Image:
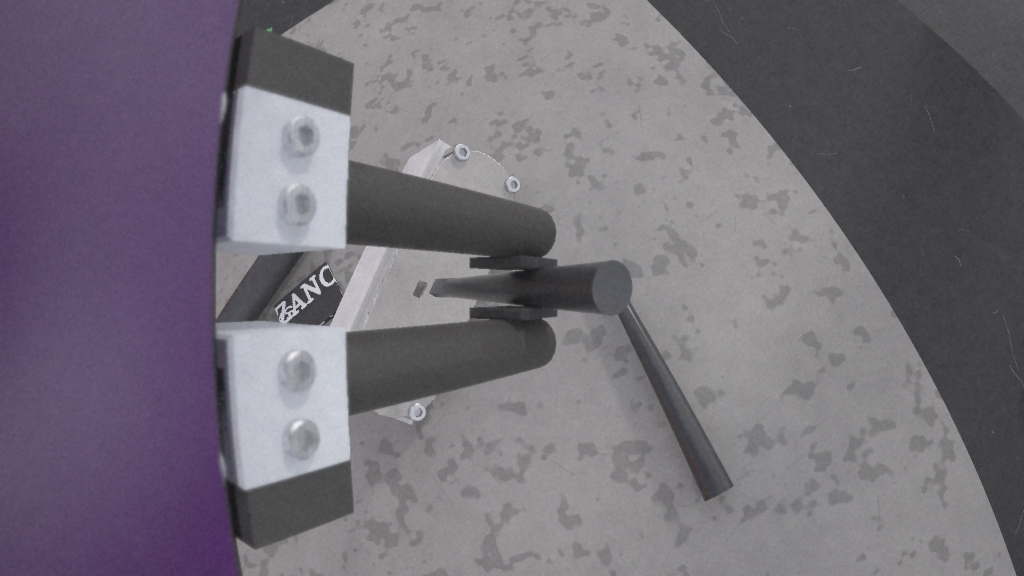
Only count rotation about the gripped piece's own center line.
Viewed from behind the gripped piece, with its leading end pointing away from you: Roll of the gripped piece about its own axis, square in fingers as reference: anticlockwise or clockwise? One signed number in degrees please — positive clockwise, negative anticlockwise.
26
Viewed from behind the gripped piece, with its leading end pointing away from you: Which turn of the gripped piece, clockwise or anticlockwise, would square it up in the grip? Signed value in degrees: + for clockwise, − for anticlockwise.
-26
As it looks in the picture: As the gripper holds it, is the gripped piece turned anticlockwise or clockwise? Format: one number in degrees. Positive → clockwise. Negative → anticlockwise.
26
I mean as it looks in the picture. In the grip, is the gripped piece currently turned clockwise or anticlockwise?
Clockwise
